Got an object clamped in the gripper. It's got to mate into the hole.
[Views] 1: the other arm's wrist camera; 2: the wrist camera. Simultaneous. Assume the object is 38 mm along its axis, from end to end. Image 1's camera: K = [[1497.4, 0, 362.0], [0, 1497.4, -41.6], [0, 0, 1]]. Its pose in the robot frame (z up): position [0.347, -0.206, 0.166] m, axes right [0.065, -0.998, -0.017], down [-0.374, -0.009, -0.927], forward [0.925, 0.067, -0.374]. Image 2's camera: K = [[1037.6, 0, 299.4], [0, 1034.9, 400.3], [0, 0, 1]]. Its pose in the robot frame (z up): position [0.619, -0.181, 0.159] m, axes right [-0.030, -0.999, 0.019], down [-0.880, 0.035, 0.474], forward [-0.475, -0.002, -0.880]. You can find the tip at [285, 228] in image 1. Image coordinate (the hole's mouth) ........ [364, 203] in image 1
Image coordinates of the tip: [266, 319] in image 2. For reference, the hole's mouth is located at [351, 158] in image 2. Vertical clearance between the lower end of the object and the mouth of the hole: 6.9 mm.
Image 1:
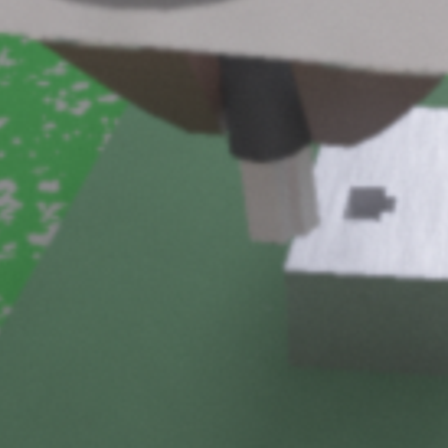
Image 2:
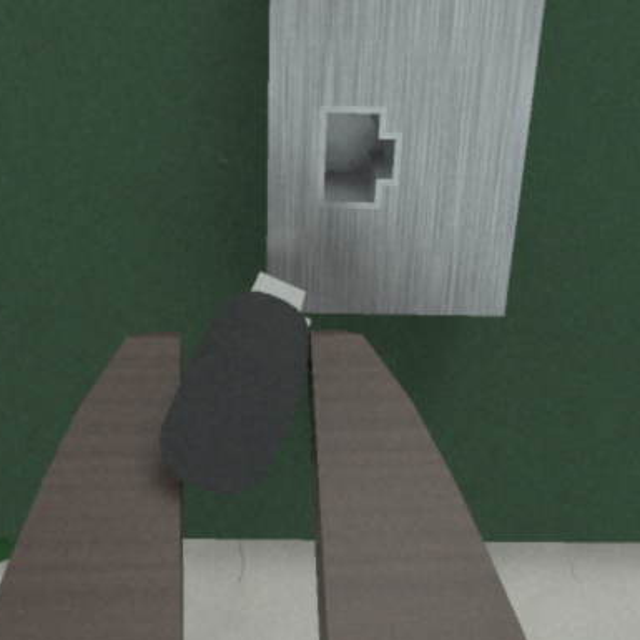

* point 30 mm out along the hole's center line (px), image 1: [362, 54]
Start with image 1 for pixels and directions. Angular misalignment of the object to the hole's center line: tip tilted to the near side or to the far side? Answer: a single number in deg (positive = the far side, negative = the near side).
-8
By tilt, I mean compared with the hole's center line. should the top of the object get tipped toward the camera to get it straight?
yes
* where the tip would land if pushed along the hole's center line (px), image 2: [267, 299]
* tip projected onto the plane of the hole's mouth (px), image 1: [286, 262]
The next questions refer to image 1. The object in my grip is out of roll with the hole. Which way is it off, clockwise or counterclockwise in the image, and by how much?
Clockwise, by 22°.
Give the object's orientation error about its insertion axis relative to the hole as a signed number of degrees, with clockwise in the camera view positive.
22°
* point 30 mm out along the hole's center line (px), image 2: [368, 233]
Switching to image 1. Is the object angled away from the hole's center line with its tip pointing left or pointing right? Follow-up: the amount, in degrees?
right, 5 degrees
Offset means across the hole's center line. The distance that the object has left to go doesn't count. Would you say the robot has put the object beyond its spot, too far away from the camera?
No
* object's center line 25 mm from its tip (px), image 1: [267, 88]
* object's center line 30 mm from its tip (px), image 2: [236, 398]
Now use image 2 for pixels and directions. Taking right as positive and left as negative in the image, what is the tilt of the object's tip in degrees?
5°
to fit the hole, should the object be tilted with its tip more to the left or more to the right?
left
